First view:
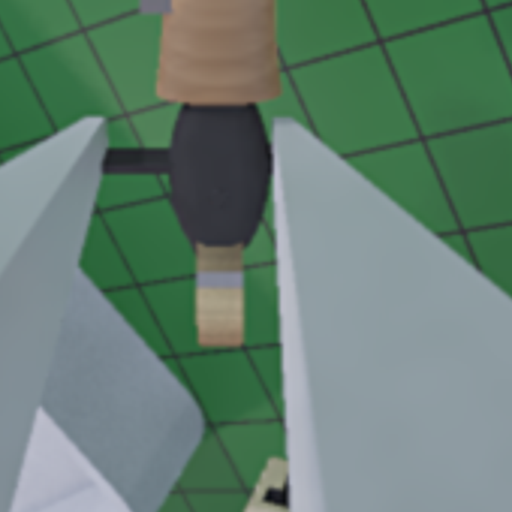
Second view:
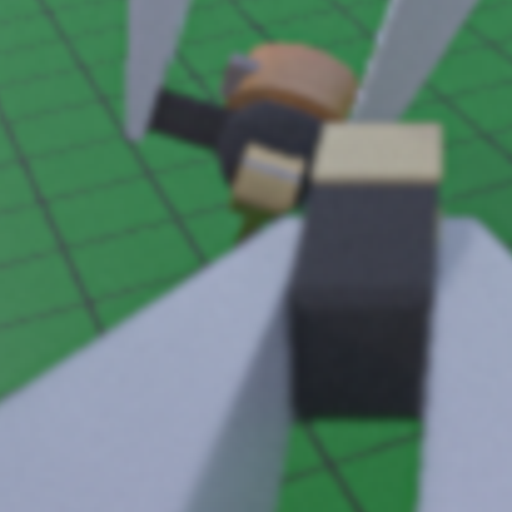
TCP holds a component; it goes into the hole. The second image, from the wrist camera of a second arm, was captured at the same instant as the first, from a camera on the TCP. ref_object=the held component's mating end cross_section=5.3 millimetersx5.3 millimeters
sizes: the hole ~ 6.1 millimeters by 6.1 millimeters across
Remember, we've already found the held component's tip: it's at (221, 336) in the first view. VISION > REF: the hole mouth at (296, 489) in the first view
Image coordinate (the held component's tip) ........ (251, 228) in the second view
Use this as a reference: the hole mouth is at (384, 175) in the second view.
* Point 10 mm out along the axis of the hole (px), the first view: (297, 413)
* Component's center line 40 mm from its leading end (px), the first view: (218, 23)
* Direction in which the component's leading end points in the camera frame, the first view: [0.00, 0.96, 0.26]
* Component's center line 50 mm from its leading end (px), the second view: (301, 83)
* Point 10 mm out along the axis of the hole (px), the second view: (389, 139)
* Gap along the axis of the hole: 11.9 mm
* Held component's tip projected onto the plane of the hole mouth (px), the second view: (234, 278)
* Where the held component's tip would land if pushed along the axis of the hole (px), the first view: (221, 418)
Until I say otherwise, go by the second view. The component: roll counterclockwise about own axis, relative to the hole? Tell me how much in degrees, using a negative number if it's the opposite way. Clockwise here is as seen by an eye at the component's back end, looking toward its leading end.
+19
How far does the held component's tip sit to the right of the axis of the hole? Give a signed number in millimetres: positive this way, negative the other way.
-9.9
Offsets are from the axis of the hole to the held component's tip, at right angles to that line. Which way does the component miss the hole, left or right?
left
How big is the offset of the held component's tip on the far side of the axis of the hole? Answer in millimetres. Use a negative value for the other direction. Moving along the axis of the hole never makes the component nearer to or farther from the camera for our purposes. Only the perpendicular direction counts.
+11.7
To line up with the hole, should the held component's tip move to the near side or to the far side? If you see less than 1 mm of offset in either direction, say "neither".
Near side
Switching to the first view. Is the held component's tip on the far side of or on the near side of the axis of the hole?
Far side
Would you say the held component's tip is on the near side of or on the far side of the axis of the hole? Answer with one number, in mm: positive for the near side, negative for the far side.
-12.4
